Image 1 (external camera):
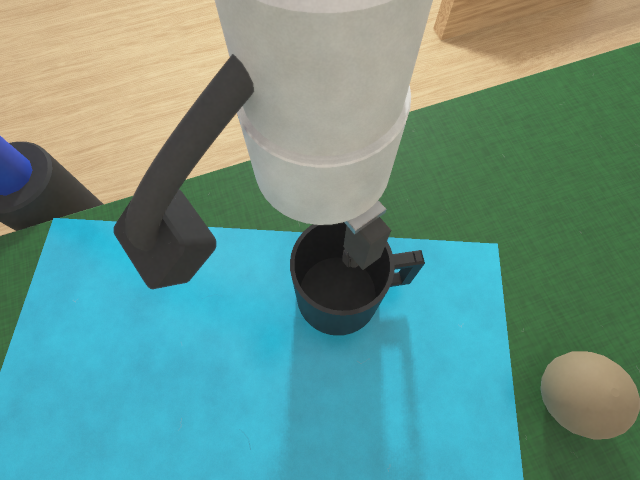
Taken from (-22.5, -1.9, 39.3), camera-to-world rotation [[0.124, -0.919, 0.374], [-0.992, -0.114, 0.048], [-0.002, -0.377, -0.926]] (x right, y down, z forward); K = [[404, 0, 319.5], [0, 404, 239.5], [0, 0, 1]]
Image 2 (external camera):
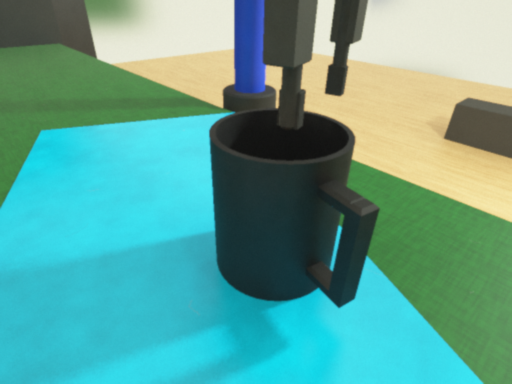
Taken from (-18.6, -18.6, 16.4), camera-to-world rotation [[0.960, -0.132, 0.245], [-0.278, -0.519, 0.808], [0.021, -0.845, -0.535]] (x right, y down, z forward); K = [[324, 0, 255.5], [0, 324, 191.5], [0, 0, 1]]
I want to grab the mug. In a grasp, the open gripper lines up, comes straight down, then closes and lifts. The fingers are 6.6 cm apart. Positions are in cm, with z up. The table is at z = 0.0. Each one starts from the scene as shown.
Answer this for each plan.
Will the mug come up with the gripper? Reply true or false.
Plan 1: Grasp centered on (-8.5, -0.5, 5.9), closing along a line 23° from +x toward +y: true
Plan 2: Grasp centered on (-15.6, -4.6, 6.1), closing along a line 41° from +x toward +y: true
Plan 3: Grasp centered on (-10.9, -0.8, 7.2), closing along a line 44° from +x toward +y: true
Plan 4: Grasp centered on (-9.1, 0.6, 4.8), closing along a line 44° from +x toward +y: true
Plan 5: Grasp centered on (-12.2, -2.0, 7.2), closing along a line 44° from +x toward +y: false
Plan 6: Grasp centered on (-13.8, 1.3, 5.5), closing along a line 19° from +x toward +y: false
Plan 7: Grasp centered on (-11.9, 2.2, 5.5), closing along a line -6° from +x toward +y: false
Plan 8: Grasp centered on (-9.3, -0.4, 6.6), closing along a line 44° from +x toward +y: true
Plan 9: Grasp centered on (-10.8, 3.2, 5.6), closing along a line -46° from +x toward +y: false
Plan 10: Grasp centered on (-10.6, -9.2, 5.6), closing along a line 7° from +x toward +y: true
